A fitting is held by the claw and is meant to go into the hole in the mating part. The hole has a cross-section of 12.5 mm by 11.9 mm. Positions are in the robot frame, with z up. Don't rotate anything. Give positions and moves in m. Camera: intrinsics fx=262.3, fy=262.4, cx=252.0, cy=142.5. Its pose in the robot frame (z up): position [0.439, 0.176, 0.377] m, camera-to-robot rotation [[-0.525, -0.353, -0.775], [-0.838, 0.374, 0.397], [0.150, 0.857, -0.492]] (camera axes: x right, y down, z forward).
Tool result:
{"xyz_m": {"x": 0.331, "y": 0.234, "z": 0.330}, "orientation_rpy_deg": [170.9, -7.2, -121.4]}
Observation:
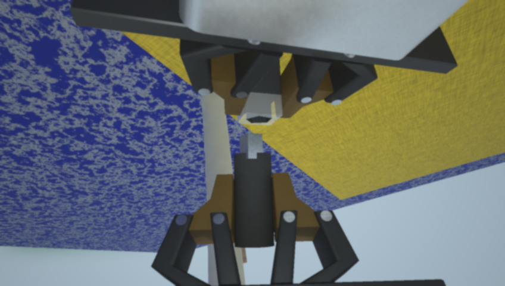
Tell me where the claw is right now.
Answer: {"x": 0.331, "y": 0.234, "z": 0.330}
